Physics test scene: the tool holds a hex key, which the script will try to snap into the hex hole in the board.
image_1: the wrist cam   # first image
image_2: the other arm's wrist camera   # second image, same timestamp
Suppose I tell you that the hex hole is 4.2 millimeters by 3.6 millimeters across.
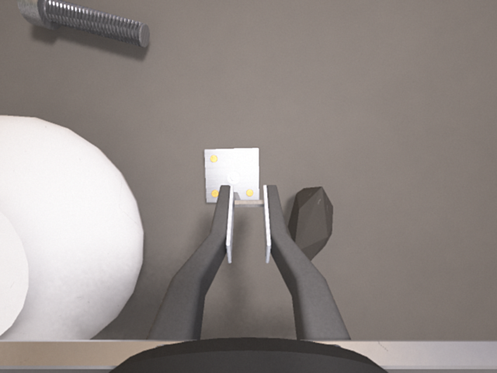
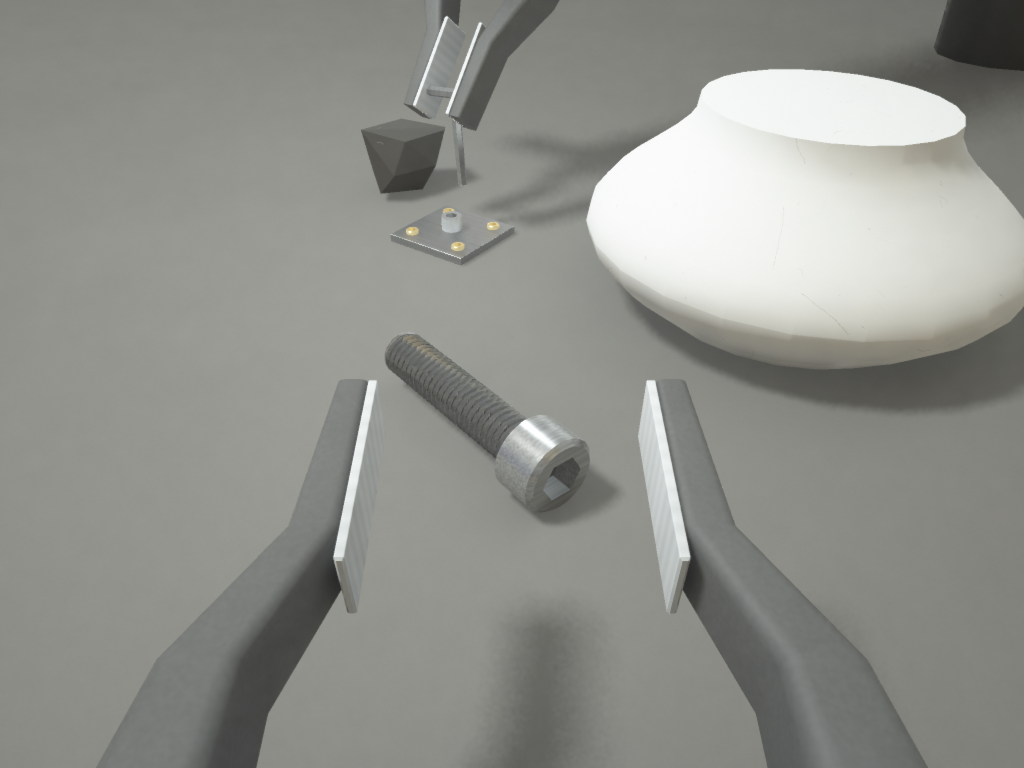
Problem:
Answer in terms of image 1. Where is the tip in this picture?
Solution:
(235, 194)
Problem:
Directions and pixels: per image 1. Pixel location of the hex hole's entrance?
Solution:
(233, 177)
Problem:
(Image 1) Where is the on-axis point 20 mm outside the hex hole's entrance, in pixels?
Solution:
(231, 180)
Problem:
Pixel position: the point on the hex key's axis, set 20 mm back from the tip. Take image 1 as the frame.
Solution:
(237, 199)
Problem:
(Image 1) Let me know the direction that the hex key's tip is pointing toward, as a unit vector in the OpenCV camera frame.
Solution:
[-0.09, -0.09, 0.99]
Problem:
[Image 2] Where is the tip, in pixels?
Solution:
(462, 184)
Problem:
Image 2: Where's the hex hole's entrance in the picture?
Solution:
(451, 215)
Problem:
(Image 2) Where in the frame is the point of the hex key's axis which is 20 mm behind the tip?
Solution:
(457, 127)
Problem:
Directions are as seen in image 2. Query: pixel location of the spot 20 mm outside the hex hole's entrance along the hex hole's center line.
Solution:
(449, 160)
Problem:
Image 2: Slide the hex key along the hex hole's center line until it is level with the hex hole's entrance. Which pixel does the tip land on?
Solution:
(463, 206)
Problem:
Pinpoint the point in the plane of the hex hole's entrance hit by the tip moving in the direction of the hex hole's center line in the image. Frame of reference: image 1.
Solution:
(236, 192)
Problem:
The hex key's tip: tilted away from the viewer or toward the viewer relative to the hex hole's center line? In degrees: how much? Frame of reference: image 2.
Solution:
3° toward
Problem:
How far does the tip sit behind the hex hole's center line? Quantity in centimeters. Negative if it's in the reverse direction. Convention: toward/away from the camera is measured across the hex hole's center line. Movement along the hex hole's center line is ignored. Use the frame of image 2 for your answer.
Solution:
0.8
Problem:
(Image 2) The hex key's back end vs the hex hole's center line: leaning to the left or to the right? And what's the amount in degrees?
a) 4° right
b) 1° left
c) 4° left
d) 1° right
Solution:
c
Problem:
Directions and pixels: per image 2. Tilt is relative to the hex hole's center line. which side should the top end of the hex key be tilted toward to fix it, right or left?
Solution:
right
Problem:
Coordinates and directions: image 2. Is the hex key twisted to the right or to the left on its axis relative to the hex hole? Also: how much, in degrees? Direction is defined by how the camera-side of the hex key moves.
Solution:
Hard to tell from this view: probably between 10° left and 30° right. A closer look or another angle would help.
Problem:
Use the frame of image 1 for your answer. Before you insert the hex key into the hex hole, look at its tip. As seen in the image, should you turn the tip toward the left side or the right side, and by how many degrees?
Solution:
The right side, 5 degrees
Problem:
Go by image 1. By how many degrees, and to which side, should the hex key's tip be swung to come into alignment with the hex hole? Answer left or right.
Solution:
5 degrees, right
